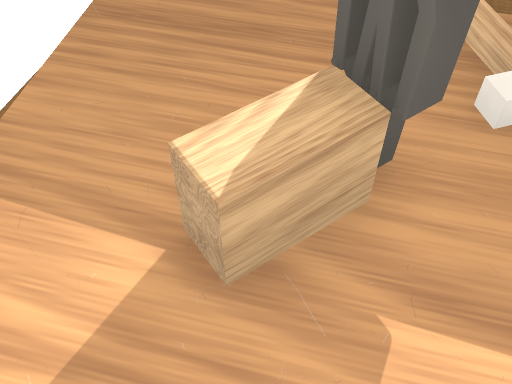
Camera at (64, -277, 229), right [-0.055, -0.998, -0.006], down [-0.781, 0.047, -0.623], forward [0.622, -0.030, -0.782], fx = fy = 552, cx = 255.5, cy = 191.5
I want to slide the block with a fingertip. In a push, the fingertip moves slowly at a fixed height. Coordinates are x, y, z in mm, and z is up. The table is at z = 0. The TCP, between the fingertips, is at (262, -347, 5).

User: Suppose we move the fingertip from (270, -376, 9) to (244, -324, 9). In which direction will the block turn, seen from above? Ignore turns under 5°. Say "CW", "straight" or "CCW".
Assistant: straight
